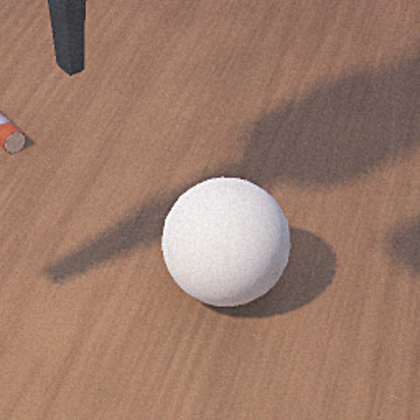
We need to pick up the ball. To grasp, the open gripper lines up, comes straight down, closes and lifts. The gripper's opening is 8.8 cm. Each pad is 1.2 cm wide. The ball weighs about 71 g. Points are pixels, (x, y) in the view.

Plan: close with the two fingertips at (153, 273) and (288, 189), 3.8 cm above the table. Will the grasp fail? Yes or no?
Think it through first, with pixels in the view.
Way in: clear.
The fingers overlap it by 2.3 cm from their tips.
Width at the pads: 5.8 cm
Once gripped, the pads press on it about 10° from head-on.
Weight: about 71 g
Center of mass: (226, 242), 0.2 cm horizontally from the middle of where it's gripped
The pads can hold that.
Answer: No
